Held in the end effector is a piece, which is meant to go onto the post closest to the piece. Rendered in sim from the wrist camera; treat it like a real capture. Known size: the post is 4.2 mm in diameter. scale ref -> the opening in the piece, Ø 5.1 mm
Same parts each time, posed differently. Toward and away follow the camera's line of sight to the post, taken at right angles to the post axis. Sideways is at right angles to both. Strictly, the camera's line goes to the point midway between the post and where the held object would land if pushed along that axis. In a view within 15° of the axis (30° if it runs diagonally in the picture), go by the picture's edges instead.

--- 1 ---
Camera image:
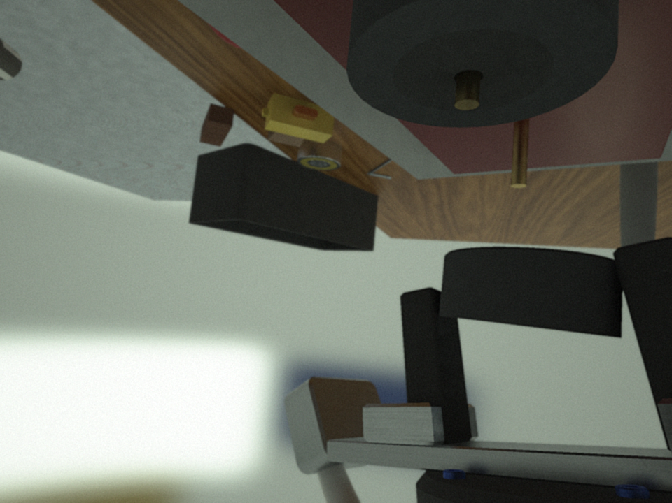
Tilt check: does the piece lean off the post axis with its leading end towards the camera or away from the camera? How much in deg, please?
away, 2°

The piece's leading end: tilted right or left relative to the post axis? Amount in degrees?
right, 1°

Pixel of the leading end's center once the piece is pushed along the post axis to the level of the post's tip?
(529,184)

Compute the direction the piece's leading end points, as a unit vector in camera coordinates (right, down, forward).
[0.12, -0.98, 0.14]

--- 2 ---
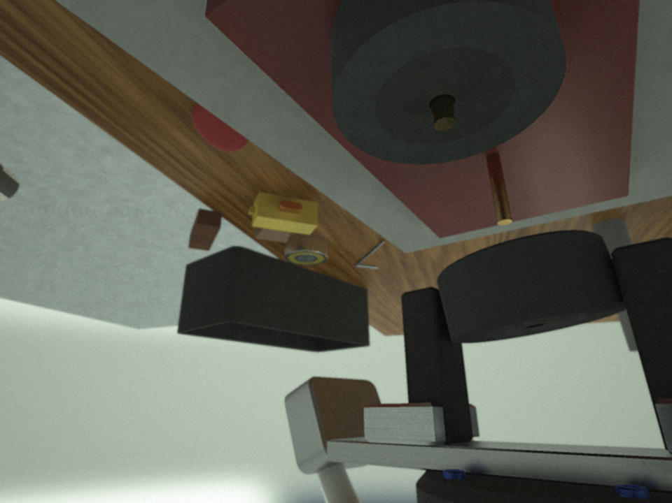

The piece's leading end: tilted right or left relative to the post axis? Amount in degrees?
left, 7°

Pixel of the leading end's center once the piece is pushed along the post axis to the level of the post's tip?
(506,219)

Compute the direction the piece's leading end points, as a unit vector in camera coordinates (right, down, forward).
[-0.14, -0.92, 0.38]

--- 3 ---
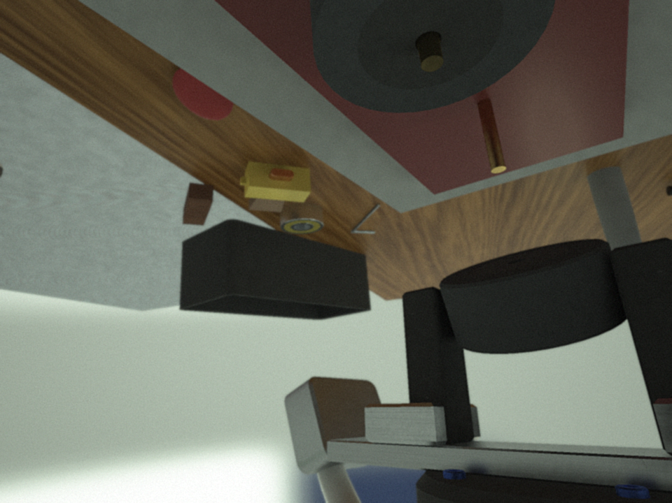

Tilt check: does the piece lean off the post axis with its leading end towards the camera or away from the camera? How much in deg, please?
towards, 20°

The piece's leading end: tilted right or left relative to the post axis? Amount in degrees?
left, 5°

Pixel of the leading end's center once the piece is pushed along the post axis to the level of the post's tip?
(497,172)

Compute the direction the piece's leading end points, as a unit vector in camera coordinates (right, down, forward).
[-0.30, -0.95, 0.02]

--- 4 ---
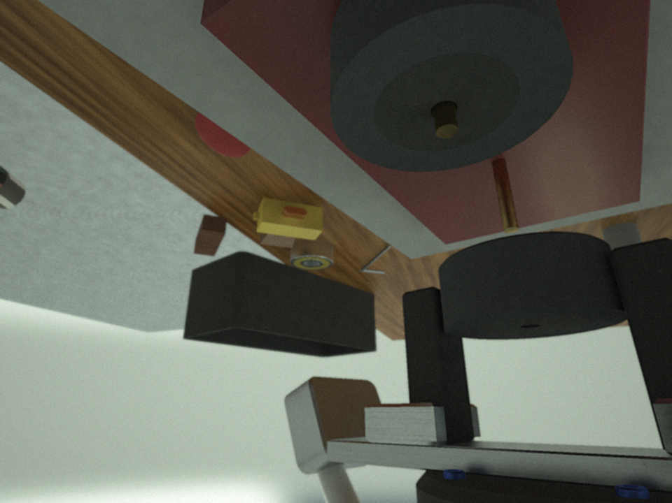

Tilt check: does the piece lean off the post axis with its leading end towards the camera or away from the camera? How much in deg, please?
0°

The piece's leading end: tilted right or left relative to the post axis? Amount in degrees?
0°

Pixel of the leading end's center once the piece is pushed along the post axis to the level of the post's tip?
(512,230)

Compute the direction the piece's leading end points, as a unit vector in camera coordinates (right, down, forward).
[0.00, -0.93, 0.38]
